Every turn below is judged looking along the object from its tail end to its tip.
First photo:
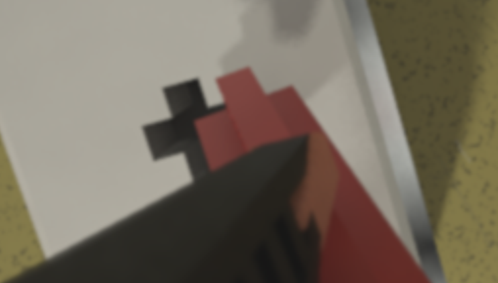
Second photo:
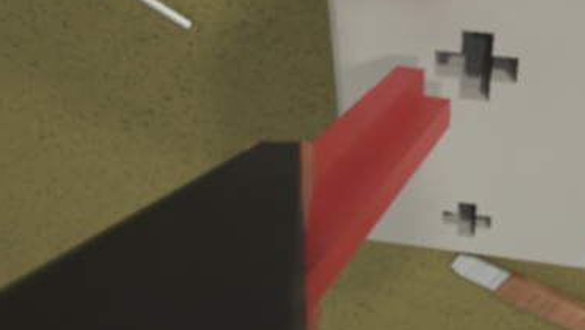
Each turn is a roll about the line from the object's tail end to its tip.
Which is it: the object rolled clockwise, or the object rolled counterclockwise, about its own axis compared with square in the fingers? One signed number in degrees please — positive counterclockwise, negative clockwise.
0
